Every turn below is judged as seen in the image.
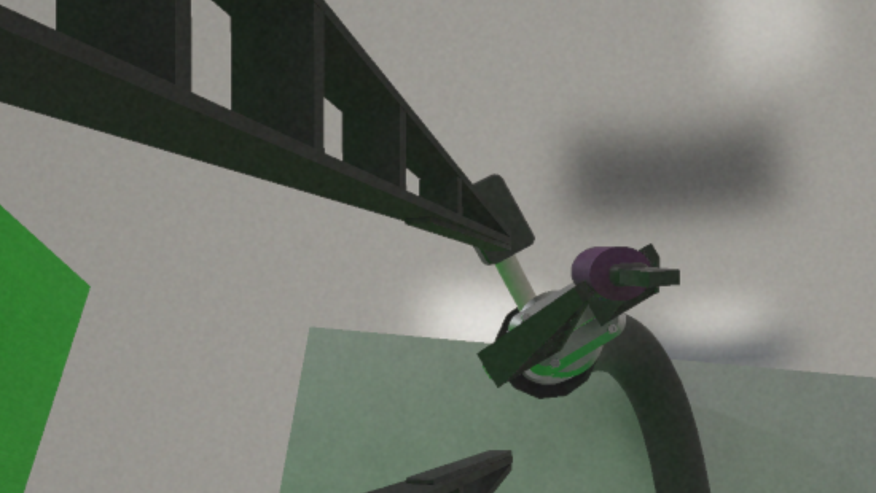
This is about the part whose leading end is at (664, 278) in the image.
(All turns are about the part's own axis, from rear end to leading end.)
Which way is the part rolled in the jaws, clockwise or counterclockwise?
Clockwise
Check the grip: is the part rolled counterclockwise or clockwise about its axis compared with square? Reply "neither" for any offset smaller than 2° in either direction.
Clockwise
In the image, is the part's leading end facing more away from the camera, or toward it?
Toward
